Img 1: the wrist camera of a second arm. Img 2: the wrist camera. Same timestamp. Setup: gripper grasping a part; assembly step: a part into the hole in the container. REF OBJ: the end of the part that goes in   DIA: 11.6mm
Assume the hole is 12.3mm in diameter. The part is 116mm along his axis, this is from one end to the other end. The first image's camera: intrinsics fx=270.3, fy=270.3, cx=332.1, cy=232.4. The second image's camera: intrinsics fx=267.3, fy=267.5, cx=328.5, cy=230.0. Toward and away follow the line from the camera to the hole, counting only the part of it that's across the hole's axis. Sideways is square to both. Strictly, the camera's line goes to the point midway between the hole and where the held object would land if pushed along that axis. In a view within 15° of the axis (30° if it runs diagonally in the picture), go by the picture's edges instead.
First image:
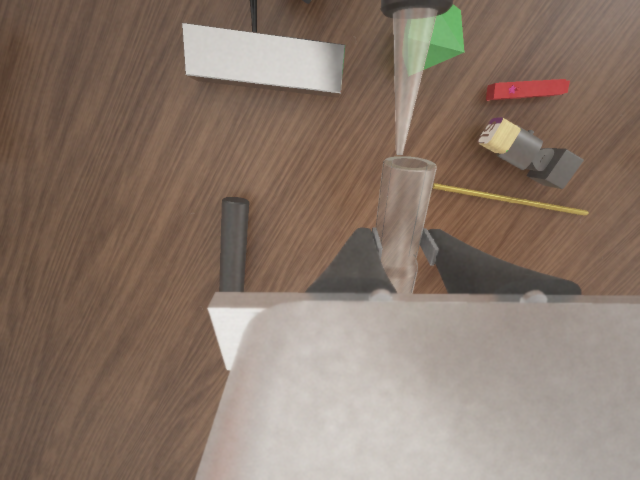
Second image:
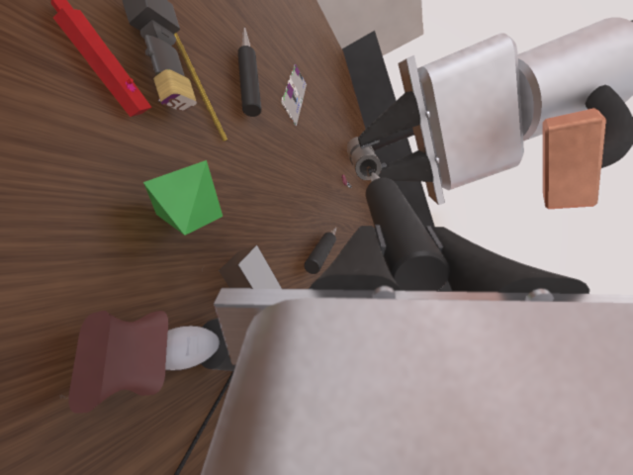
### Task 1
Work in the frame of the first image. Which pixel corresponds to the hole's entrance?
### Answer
[409, 162]
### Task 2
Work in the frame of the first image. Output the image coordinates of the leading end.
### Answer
[399, 154]
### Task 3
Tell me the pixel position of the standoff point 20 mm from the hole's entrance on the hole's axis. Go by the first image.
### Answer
[420, 99]
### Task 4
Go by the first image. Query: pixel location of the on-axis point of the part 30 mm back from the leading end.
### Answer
[411, 48]
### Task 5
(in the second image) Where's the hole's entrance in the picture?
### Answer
[368, 167]
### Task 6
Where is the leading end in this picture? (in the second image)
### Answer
[372, 174]
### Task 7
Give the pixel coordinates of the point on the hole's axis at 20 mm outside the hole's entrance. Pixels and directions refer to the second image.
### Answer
[372, 175]
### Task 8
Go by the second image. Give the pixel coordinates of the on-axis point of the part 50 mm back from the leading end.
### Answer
[385, 200]
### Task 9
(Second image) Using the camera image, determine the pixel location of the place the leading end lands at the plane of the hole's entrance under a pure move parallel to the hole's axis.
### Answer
[372, 173]
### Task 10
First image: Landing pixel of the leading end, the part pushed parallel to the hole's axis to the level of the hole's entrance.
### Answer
[397, 163]
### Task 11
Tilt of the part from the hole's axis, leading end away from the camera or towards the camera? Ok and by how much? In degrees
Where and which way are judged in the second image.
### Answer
Towards, 2°
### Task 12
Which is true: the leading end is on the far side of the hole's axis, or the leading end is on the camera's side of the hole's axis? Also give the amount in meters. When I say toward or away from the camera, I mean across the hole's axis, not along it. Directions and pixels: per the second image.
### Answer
Far side, 0.005 m
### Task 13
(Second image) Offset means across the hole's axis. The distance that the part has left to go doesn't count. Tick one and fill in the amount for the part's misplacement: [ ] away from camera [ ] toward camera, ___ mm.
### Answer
Away from camera, 5 mm
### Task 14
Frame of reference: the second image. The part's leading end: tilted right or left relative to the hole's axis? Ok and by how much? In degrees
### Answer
Right, 1°
